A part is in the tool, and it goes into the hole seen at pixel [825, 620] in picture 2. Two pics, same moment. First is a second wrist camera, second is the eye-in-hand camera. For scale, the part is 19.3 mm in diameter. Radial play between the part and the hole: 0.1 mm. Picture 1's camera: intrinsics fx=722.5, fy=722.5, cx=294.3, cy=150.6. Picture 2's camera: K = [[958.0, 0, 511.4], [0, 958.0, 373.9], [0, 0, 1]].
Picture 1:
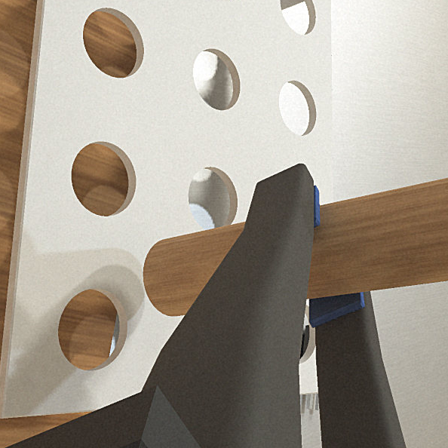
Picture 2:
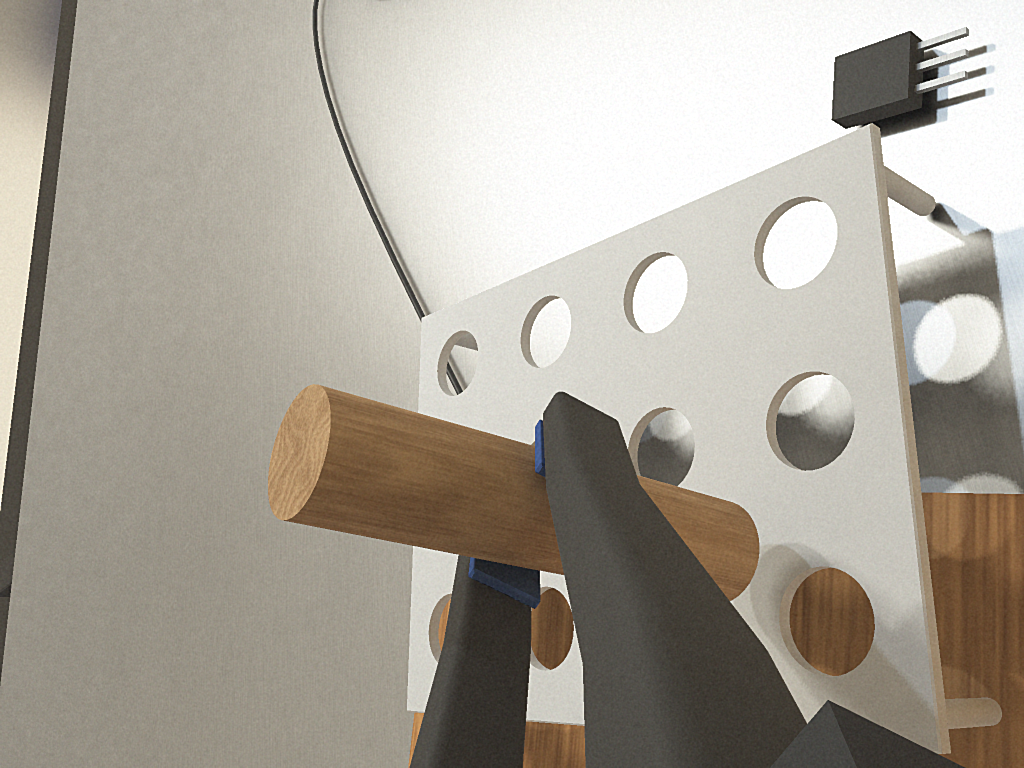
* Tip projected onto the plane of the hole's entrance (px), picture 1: [138, 279]
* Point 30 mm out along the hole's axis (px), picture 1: [172, 327]
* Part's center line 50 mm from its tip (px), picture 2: [503, 500]
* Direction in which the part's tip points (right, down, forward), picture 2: [0.80, 0.26, 0.54]
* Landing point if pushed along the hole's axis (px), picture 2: [762, 557]
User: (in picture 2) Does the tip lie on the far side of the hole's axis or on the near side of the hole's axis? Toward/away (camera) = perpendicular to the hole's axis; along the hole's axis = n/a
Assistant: Far side
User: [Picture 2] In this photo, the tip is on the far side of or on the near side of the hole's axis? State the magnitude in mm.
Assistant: Far side, 14.1 mm
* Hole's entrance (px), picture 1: [94, 329]
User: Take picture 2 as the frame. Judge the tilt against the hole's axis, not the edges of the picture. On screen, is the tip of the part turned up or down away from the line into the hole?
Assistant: down
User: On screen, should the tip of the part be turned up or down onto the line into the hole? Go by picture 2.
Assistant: up
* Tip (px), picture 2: [718, 551]
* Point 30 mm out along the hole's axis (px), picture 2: [723, 614]
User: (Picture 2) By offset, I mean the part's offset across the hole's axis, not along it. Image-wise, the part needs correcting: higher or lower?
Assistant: Lower
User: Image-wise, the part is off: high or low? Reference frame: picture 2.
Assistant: High
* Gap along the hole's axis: 13.7 mm
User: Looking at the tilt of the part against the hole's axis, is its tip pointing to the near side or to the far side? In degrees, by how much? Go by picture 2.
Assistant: Near side, 5 degrees
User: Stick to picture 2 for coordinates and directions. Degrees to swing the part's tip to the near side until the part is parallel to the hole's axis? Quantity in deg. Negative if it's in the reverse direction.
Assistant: -5
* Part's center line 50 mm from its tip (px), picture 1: [341, 247]
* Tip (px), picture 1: [172, 276]
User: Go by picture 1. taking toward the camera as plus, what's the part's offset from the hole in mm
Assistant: -13.3 mm
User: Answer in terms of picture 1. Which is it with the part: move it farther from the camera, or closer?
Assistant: Move it closer to the camera, 13.3 mm.
